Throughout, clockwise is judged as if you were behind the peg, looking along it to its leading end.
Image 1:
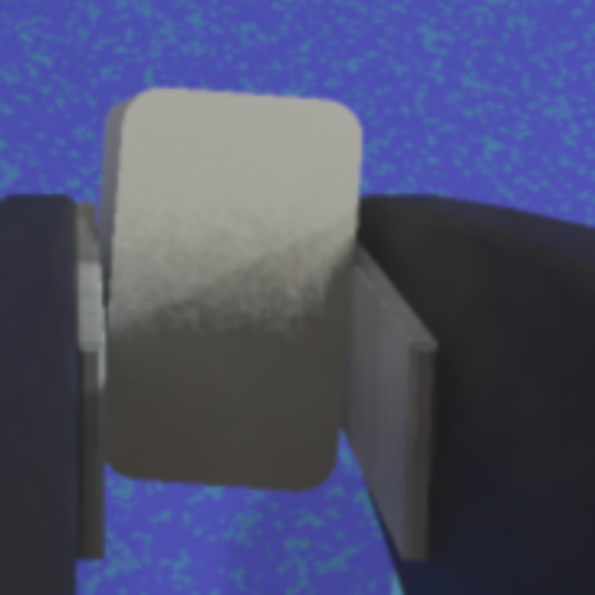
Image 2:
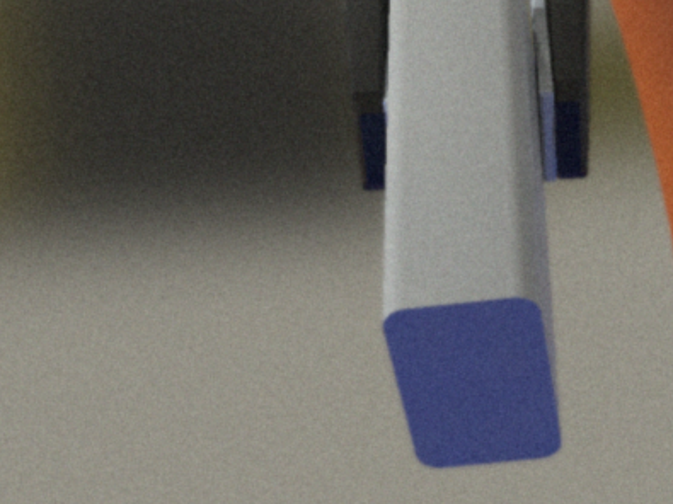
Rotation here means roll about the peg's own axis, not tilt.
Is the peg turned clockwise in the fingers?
Yes
